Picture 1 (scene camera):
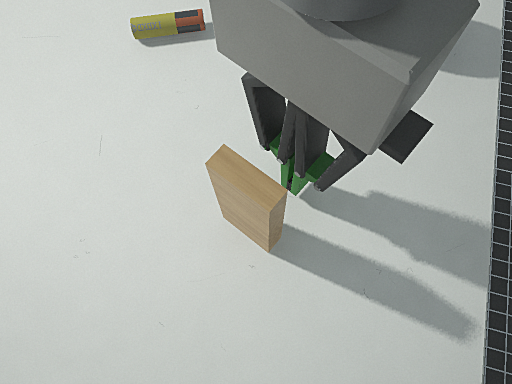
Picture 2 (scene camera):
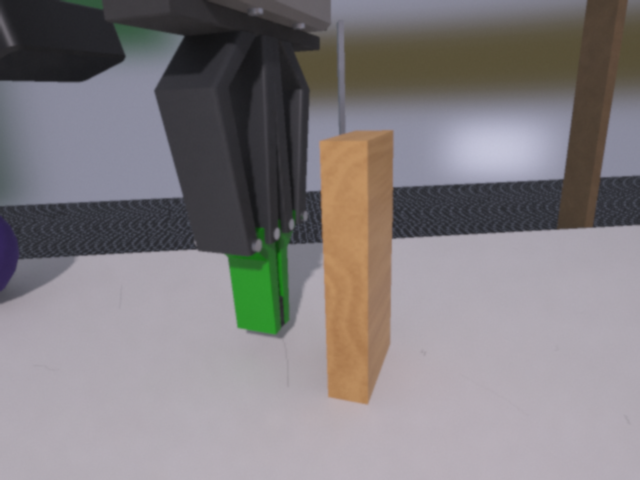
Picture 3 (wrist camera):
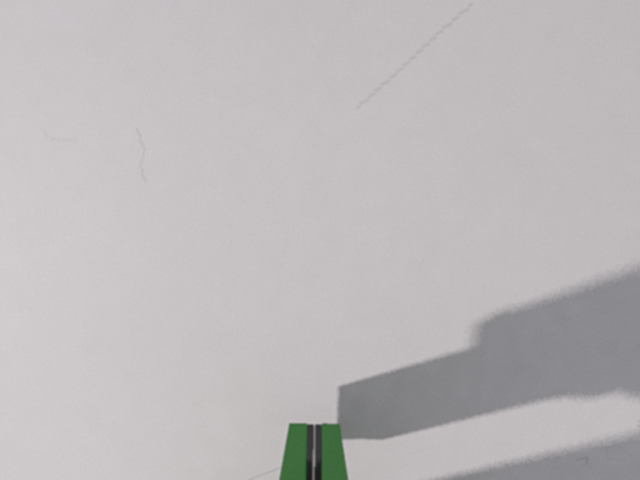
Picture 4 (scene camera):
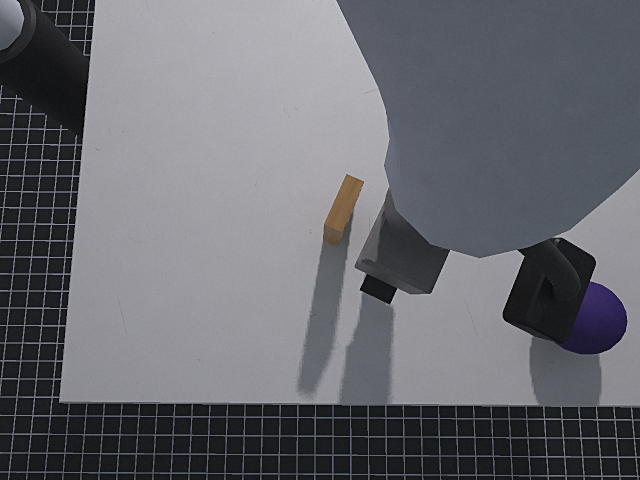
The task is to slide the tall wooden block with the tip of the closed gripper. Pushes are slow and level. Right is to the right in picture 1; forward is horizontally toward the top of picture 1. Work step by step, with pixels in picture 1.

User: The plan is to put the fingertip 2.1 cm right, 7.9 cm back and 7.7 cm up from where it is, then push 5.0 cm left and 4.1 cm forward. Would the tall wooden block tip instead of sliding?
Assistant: Center of mass: (249, 206)
Path: (358, 269) to (254, 191)
The push is 8.7 cm up, and the edge of the base is 2.2 cm past the center of mass.
Tipping takes table friction over about 0.3, and most tables have more.
Answer: Yes.
